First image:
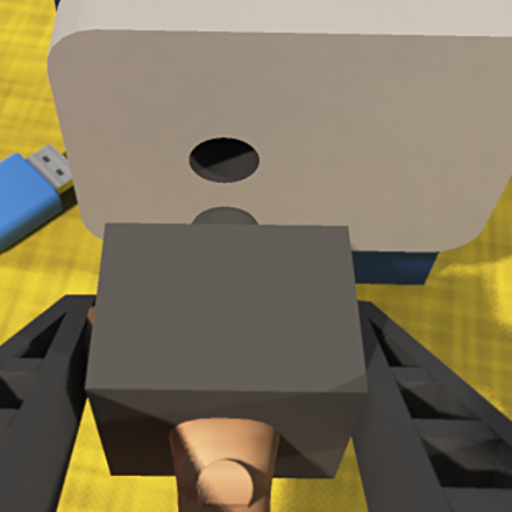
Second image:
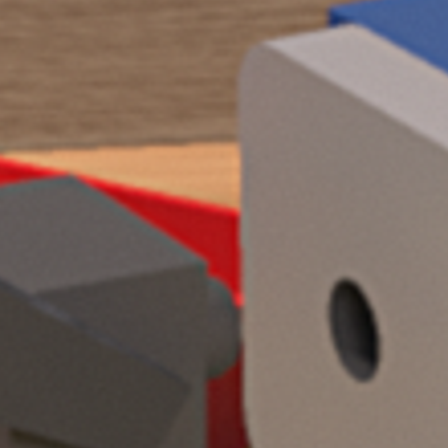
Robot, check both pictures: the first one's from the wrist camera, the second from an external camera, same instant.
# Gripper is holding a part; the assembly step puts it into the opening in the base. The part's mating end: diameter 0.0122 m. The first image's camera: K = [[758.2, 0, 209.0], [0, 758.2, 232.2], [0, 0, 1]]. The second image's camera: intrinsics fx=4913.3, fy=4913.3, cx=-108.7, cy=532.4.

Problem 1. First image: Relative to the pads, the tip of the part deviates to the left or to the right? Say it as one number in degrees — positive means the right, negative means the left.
-1
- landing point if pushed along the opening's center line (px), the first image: (226, 143)
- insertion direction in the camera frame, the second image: [0.91, -0.21, 0.36]
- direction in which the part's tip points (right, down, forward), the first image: [0.01, -0.80, 0.60]
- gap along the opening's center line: 17.4 mm
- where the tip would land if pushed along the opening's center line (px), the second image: (355, 293)
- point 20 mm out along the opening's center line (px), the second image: (200, 365)
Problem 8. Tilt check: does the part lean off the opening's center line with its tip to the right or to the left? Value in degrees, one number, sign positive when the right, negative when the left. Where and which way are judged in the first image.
-1
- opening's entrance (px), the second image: (354, 330)
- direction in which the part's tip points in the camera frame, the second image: [0.91, -0.18, 0.38]
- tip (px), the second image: (220, 323)
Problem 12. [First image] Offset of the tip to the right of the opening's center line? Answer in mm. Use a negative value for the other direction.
0.3
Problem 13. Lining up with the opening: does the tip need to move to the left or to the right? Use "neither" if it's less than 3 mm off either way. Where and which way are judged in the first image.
neither
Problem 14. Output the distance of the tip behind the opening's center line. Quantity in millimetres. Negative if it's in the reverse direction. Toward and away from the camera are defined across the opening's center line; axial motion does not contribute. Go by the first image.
-4.7
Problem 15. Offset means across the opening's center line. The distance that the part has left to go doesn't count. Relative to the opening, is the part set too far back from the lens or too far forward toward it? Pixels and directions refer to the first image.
Too far forward toward the lens, 4.7 mm.
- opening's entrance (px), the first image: (224, 161)
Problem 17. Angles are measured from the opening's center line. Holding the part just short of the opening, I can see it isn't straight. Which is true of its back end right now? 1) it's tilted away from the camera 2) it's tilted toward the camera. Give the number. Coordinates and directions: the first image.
2
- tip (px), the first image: (224, 227)
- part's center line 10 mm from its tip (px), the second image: (142, 337)
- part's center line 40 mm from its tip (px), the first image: (224, 479)
